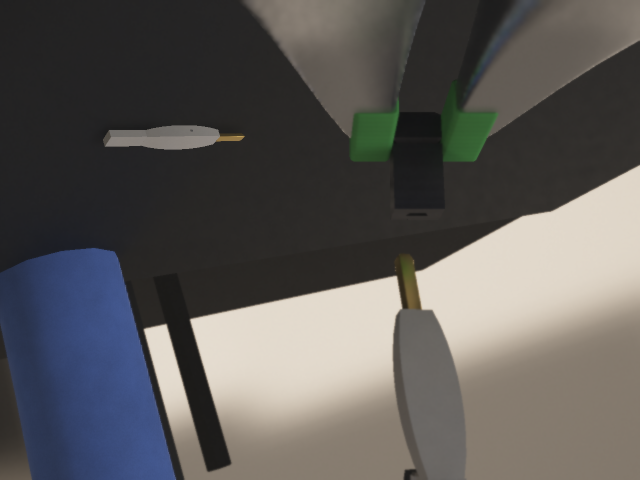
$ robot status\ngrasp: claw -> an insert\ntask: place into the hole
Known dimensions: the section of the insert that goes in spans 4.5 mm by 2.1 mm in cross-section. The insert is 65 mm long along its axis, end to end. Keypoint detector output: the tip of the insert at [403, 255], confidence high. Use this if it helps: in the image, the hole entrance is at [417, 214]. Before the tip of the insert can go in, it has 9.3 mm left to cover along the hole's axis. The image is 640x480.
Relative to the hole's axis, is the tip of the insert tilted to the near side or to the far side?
Far side

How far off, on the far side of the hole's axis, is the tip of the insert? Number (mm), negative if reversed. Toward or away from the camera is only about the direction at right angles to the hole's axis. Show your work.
Tip at [403, 255], hole at [417, 214]
Gap along the axis ≈ 9.3 mm
Pushed straight in, it lands at [402, 215]
Its miss has a component of 0.8 px to the far side
Scale that way ≈ 1.2 px/mm
Offset = 0.8 / 1.2 = 0.7 mm
So: 0.7

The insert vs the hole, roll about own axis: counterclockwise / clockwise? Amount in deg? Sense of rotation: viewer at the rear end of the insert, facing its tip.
13° clockwise

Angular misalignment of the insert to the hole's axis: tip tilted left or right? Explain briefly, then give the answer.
Tip at [403, 255]
30 mm back along its center line: [425, 381]
If it were straight, that would be at [407, 390]
The difference has a component of 18.4 px right
At about 4.81 px/mm, that's 18.4 / 4.81 = 3.8 mm
Its rear end leans asin(3.8 / 30) = 7° that way, so its tip points left
So: Left

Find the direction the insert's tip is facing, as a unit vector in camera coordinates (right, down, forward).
[-0.08, -0.84, 0.54]
